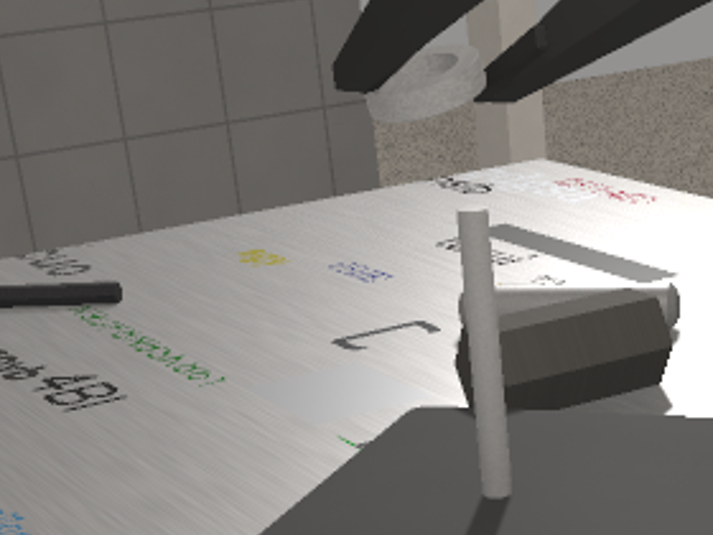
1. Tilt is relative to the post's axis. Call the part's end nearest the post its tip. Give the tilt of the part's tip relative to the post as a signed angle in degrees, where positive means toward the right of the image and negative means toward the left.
+11.0°
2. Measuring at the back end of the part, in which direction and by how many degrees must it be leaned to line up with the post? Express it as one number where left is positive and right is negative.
-11.0°
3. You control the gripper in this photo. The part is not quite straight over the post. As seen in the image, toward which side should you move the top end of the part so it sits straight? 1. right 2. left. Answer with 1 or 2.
1
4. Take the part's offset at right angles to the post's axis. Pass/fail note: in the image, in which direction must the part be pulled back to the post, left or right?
Right
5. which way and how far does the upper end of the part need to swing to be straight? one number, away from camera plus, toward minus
+9.5°
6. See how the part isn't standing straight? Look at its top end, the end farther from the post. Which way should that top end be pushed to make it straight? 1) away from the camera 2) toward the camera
1
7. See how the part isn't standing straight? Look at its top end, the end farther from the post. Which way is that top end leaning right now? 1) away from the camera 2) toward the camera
2
